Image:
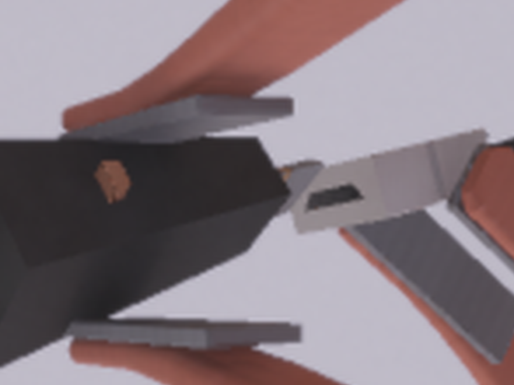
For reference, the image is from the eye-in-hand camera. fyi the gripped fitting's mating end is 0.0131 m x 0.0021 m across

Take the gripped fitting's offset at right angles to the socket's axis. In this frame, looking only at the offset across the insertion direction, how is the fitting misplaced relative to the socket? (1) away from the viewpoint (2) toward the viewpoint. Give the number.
2
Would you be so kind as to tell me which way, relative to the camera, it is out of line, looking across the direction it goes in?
Toward the camera
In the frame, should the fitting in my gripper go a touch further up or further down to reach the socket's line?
down
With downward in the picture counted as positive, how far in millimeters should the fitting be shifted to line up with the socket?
+3.0 mm
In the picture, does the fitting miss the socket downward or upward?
It misses upward in the picture.
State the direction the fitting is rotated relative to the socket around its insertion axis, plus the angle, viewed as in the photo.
counterclockwise, 26.8°
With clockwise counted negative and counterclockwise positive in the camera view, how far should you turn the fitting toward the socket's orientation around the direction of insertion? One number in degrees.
-26.8°
